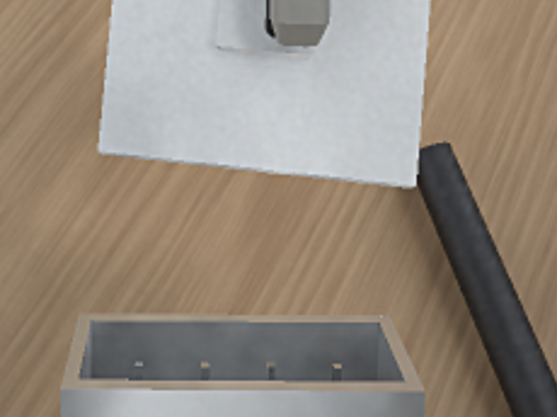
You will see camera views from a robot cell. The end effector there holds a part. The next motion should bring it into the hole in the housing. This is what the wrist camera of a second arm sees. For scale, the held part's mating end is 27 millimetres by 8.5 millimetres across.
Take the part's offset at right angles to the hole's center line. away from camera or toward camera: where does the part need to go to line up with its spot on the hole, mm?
toward camera, 1.9 mm
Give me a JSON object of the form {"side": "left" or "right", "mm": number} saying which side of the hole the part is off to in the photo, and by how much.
{"side": "right", "mm": 1.1}
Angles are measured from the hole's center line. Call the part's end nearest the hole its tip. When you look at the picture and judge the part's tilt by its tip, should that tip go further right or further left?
The tip should go further right.
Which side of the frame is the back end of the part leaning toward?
Right
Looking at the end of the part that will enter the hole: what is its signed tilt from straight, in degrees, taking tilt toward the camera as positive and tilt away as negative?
11°
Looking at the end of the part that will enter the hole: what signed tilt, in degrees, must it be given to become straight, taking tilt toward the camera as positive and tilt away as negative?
-11°
